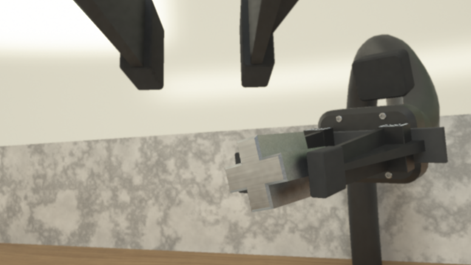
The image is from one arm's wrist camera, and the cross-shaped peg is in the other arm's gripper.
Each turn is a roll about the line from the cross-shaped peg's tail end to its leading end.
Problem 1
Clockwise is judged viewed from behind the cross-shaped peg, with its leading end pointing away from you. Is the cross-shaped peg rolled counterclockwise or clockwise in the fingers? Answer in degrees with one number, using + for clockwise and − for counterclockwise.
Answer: 11.7
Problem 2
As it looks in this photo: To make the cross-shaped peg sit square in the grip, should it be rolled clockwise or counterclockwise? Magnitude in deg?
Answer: clockwise, 11.7 degrees
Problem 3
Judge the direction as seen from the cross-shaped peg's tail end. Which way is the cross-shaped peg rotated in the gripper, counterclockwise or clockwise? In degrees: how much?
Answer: clockwise, 11.7 degrees
